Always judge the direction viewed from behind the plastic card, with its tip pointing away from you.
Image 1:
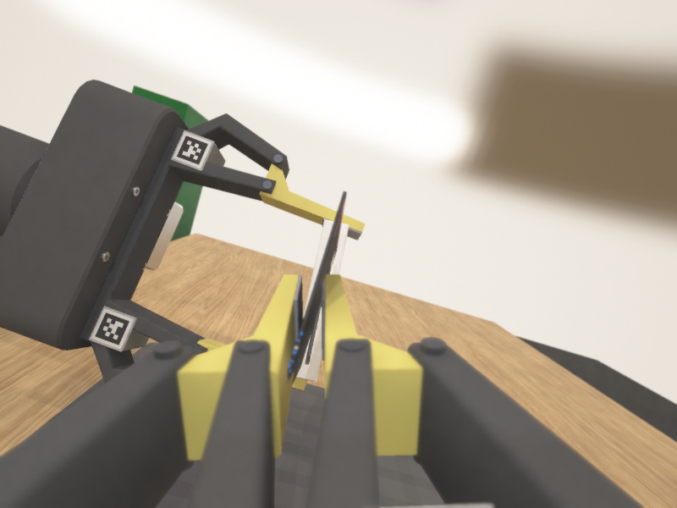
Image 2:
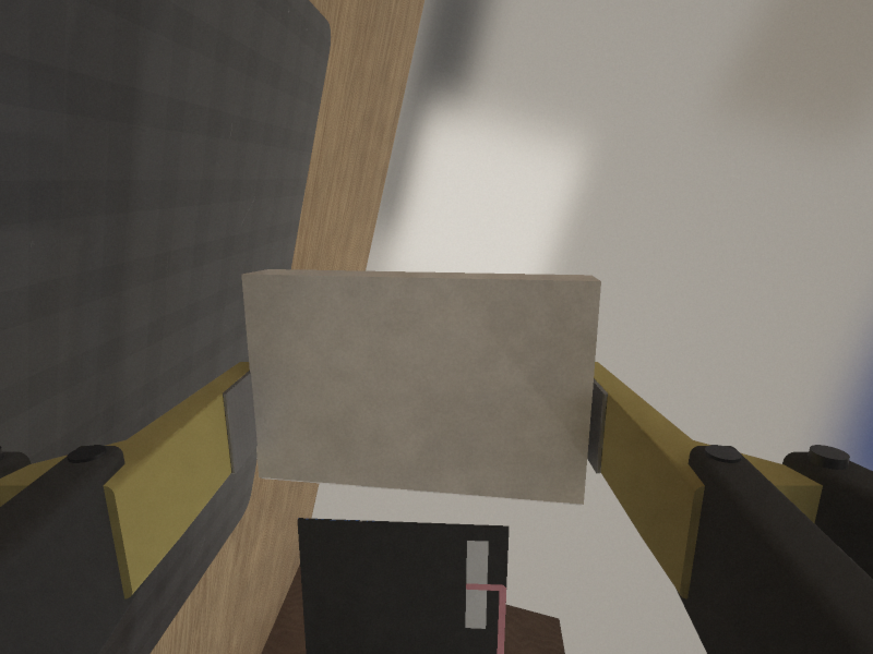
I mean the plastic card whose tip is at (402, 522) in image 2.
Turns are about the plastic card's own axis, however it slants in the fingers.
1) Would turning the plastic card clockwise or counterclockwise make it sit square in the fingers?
Counterclockwise
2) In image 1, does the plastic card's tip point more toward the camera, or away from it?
Away
